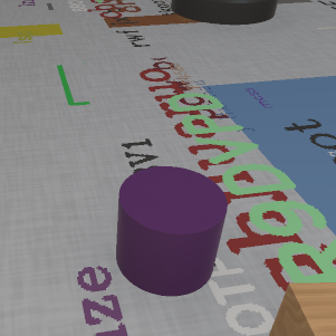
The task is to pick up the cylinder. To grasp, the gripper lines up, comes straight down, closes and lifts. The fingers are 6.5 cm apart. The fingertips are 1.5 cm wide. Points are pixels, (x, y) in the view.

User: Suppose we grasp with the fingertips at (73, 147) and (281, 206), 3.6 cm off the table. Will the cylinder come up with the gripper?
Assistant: No.
